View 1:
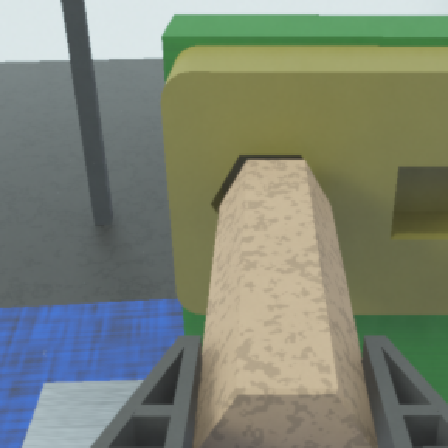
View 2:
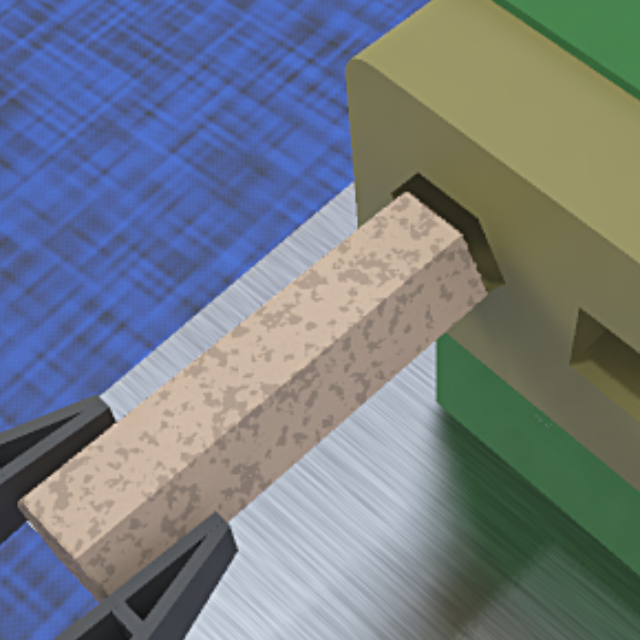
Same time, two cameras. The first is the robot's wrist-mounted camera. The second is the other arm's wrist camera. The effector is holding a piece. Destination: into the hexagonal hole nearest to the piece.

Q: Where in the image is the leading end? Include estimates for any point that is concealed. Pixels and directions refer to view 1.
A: (275, 205)

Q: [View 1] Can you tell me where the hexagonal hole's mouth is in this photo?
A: (269, 204)

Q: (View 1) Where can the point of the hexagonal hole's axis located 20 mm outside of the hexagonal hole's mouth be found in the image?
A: (270, 232)

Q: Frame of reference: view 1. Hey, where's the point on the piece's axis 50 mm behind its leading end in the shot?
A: (278, 289)

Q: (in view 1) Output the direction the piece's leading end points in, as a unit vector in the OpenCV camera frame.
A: [-0.01, -0.55, 0.83]

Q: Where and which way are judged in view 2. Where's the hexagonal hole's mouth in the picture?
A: (446, 237)

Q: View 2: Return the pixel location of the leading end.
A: (435, 249)

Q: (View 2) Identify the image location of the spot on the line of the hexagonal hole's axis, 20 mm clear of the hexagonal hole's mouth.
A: (387, 287)

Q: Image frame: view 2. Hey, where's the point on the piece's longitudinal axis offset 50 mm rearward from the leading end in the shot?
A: (276, 383)

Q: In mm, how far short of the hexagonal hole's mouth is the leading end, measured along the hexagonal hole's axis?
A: 5.7 mm

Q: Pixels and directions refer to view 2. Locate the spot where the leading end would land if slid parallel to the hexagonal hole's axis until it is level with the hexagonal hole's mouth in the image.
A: (452, 235)

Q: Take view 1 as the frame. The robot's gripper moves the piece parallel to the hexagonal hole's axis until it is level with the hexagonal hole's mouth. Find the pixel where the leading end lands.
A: (275, 197)

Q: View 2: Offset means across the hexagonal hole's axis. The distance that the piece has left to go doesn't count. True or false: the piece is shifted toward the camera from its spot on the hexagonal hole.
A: True

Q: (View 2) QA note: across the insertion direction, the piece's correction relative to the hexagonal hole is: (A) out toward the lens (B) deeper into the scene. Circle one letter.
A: B

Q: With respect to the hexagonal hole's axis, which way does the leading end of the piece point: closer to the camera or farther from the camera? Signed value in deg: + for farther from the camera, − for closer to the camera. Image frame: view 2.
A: 0

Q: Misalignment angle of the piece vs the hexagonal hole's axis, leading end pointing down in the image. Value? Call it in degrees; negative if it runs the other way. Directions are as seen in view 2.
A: 0

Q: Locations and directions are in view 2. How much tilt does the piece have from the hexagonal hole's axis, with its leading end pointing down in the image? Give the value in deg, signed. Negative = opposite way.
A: 0
